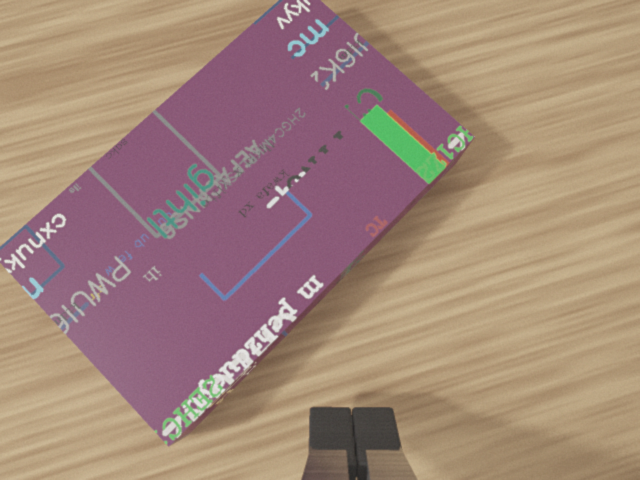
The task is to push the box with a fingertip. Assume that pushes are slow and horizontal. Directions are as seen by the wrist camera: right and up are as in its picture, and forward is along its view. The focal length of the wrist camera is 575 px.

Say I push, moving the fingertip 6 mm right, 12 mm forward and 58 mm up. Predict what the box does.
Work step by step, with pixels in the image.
The push goes from (351, 417) to (371, 202).
In the image, it goes mostly up.
The center of mass is at (244, 204).
The push's line passes right of the center of mass.
Pushing up, right of the center of mass, turns it counterclockwise.
Answer: It slides, and turns counterclockwise by about 15° (seen from above).
